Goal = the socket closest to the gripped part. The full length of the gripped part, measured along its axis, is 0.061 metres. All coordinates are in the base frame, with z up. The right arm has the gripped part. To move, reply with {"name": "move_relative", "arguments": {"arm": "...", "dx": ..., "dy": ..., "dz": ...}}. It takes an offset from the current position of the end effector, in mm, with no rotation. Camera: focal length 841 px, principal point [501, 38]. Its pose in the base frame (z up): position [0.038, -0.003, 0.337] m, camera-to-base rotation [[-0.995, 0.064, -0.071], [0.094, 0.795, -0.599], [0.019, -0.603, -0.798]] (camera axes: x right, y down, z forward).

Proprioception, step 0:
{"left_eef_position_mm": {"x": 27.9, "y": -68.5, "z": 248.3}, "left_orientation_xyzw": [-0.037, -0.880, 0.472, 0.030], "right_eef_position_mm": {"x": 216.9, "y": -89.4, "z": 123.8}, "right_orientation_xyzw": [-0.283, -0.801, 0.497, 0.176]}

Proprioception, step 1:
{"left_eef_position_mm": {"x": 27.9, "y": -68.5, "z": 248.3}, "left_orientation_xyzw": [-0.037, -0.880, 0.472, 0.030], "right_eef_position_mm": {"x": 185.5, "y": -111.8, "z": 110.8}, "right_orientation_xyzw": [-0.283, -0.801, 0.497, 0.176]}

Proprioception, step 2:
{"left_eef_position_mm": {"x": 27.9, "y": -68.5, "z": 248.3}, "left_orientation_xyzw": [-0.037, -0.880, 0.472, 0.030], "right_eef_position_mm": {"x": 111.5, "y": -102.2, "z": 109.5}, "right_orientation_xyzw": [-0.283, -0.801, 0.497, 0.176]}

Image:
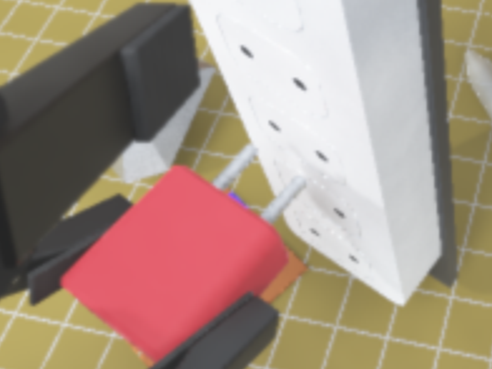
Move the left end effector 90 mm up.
{"name": "move_relative", "arguments": {"arm": "left", "dx": 0.0, "dy": 0.0, "dz": 90.0}}
